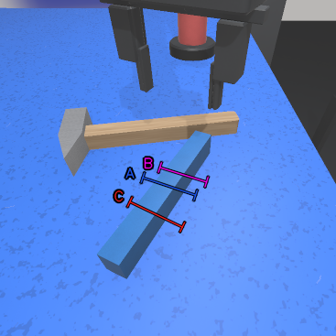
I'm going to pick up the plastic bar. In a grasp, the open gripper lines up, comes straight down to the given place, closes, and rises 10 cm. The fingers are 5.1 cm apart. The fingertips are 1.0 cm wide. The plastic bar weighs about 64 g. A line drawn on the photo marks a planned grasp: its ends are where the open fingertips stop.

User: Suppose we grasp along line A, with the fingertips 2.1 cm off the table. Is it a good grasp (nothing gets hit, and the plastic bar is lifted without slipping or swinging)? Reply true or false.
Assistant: true
